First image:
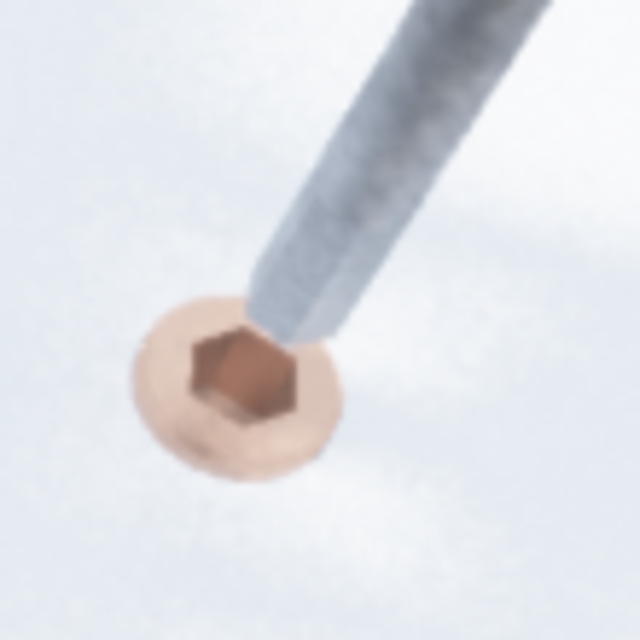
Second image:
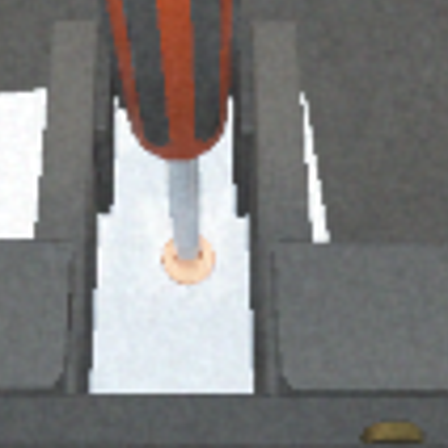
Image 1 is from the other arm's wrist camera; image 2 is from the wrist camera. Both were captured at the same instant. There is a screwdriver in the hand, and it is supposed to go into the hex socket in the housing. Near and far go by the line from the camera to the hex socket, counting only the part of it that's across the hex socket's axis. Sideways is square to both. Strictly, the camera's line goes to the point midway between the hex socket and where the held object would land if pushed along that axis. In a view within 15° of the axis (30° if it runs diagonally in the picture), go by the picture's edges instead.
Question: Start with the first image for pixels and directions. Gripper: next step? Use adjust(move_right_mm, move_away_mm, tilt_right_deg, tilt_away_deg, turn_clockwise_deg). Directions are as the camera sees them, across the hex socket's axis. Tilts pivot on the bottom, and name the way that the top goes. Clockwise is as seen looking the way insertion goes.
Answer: adjust(-0.2, -0.3, 0, -2, -7)
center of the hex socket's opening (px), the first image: [243, 376]
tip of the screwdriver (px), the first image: [290, 308]
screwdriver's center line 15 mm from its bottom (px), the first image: [410, 116]
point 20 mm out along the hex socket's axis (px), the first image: [391, 138]
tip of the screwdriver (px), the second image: [187, 248]
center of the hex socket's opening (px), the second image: [188, 257]
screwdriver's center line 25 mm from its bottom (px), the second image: [185, 212]
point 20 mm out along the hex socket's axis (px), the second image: [190, 231]
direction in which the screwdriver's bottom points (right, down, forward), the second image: [0.02, 0.35, 0.94]
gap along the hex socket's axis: 5.9 mm
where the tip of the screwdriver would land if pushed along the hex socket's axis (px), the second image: [187, 255]
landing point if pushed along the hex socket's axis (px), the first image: [249, 374]
